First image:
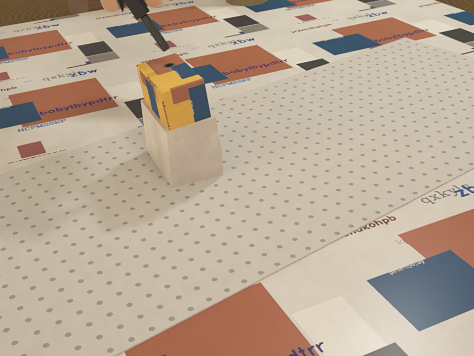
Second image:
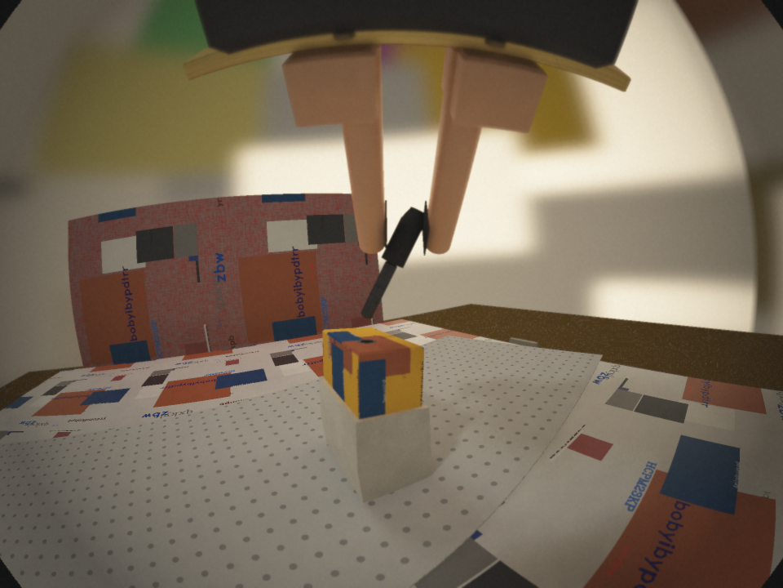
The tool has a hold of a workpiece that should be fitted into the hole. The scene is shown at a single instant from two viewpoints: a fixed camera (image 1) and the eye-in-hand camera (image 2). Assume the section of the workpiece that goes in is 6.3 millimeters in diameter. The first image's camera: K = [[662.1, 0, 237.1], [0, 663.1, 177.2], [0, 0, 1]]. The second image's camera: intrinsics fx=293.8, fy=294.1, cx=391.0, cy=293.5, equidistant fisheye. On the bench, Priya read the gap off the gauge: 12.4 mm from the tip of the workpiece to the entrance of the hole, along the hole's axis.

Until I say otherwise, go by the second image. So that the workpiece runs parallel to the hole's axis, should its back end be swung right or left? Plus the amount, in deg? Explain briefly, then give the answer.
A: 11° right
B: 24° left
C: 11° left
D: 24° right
Leading end at [365, 316]
50 mm back along its center line: [410, 225]
If it were straight, that would be at [367, 216]
The difference has a component of 42.5 px right
At about 2.05 px/mm, that's 42.5 / 2.05 = 20.7 mm
Its back end leans asin(20.7 / 50) = 24° that way, so its leading end points left
Final answer: B
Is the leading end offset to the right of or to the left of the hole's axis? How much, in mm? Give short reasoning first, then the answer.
Leading end at [365, 316], hole at [366, 341]
Gap along the axis ≈ 12.4 mm
Pushed straight in, it lands at [365, 341]
Its miss has a component of 1.4 px left
Scale that way ≈ 1.99 px/mm
Offset = 1.4 / 1.99 = 0.7 mm
Final answer: Left, 0.7 mm
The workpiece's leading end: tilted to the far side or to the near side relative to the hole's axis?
Far side
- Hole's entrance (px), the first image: [169, 65]
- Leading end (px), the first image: [166, 49]
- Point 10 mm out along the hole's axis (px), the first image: [166, 52]
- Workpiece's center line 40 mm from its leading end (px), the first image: [135, 3]
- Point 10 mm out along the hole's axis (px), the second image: [366, 321]
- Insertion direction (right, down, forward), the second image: [-0.01, 1.00, 0.05]
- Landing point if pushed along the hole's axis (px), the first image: [170, 65]
